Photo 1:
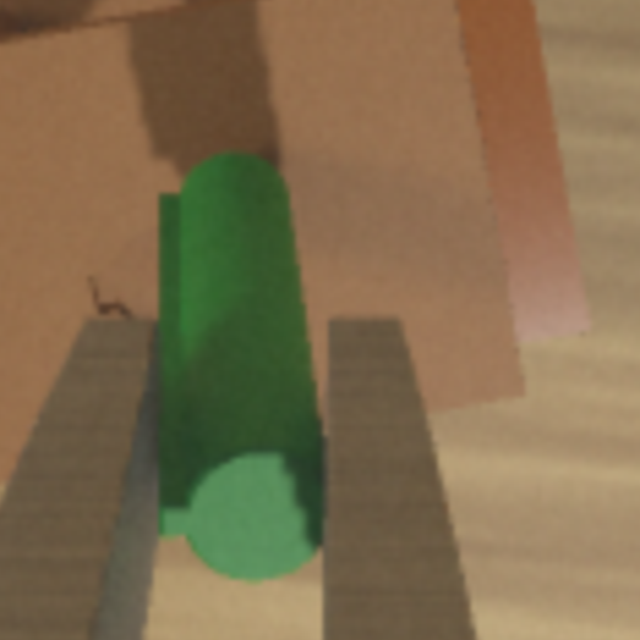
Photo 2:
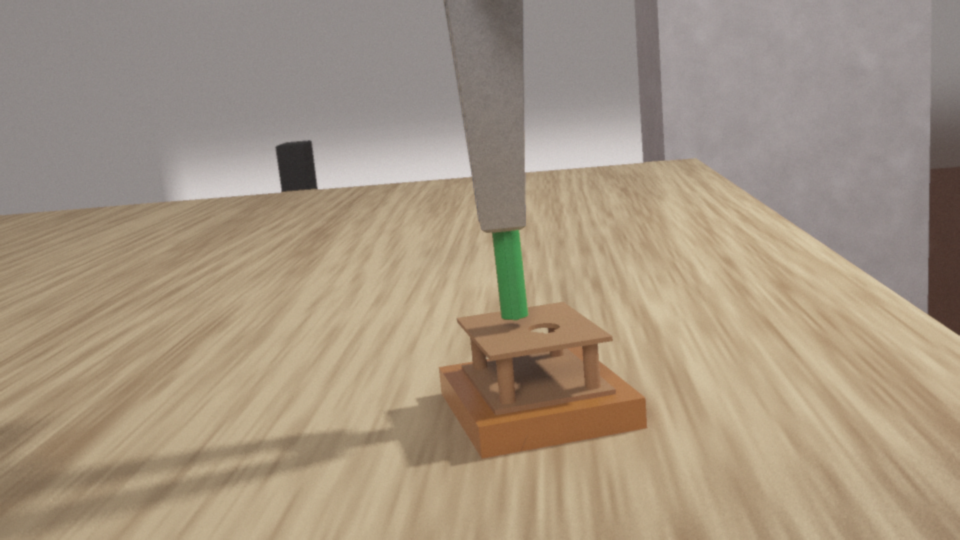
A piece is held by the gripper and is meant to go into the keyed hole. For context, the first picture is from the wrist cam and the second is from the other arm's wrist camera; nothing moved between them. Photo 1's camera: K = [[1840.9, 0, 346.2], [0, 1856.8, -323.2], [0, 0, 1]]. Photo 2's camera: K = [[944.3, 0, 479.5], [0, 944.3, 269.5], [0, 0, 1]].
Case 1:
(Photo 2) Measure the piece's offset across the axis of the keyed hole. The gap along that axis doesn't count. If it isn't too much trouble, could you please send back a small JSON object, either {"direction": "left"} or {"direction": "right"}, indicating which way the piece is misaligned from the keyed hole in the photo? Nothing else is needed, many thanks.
{"direction": "left"}

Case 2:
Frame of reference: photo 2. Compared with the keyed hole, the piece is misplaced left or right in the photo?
Left

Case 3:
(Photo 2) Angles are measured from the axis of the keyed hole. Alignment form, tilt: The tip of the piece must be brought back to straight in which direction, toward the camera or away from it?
The tip must be brought back 5.5° away from the camera.

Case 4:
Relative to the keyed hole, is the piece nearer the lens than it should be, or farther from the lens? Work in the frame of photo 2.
Farther

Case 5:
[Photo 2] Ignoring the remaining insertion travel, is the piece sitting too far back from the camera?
Yes.

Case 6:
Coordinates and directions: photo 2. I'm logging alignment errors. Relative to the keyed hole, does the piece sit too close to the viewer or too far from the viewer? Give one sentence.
It sits too far from the viewer.
